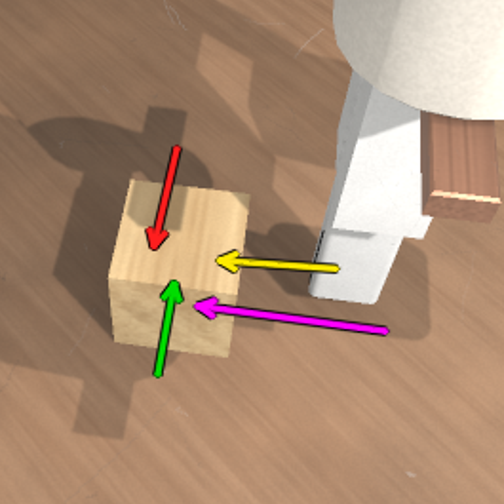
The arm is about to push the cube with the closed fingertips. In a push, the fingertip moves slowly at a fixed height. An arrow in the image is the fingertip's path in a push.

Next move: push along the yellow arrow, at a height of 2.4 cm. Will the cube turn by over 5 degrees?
No.
